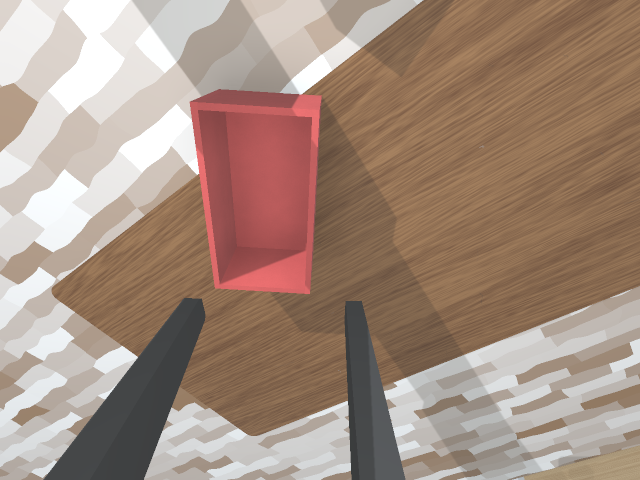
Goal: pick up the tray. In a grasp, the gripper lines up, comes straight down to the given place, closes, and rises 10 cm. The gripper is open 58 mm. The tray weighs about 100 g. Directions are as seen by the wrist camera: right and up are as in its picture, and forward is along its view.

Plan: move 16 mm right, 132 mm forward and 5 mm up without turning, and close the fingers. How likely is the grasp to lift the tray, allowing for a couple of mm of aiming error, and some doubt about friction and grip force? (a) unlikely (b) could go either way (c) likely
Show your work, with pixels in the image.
Open fingertips: (280, 267) and (352, 268)
Their height above the table: 31 mm
Way in: a finger hits the tray at (269, 287).
Answer: a

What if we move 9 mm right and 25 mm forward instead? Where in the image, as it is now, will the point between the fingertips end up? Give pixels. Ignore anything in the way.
(299, 297)

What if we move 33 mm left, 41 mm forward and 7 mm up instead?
(223, 279)

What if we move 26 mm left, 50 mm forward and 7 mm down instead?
(239, 301)

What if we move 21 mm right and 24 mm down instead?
(326, 366)
